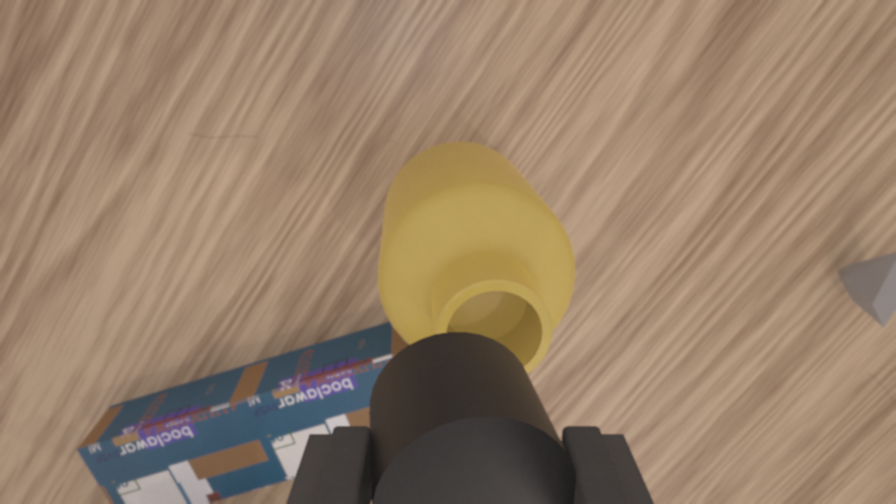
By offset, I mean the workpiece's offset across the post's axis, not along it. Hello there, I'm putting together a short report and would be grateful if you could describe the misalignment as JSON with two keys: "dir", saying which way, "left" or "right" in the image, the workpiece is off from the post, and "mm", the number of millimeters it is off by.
{"dir": "left", "mm": 10.9}
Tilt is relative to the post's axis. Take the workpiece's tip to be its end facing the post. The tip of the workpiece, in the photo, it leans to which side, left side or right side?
left
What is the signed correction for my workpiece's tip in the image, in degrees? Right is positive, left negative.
4°
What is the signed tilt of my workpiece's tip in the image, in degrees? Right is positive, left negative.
-4°
